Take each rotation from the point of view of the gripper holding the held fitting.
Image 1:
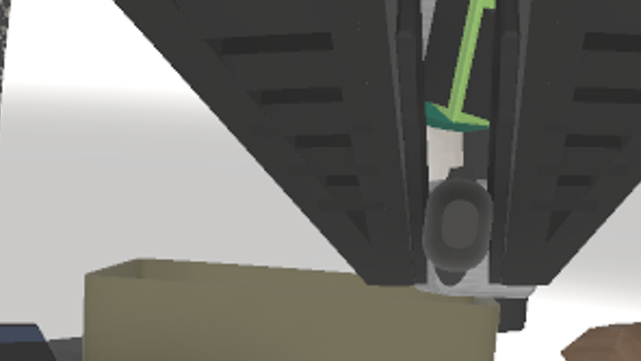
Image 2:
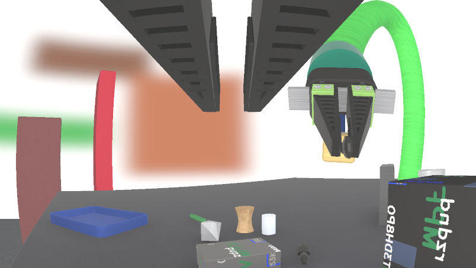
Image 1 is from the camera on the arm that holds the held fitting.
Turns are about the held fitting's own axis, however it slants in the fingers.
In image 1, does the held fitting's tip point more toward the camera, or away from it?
away
